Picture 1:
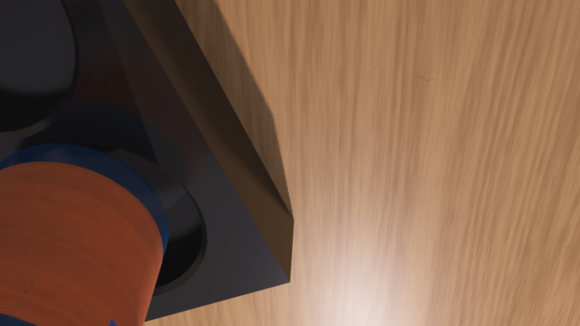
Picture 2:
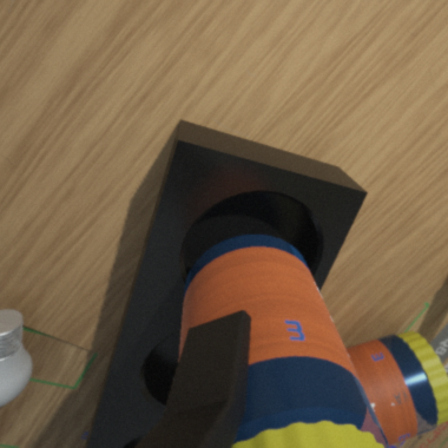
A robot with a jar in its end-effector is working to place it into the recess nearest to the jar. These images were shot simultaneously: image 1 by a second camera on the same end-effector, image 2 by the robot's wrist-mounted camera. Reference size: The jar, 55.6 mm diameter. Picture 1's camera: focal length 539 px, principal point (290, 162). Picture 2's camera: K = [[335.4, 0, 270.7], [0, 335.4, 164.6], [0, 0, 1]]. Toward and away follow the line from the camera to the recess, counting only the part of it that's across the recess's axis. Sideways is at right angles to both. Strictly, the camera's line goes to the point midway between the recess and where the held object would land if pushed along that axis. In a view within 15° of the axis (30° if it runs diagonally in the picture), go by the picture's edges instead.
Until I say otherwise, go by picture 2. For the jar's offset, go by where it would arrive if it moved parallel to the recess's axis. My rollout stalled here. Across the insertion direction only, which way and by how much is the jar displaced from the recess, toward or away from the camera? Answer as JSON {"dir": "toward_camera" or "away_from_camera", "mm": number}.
{"dir": "away_from_camera", "mm": 9.1}
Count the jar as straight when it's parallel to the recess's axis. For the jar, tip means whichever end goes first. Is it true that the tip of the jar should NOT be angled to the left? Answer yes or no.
no
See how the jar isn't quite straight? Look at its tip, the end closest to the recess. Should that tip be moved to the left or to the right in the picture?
Left
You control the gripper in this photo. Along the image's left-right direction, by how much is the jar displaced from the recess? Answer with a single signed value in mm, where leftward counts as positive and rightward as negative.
+6.1 mm
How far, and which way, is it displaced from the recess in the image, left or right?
6.1 mm left
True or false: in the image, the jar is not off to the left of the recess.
False
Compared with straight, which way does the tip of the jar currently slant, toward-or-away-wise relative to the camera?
Away from the camera
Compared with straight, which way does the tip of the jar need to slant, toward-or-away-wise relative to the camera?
Toward the camera
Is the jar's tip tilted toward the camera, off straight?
No.
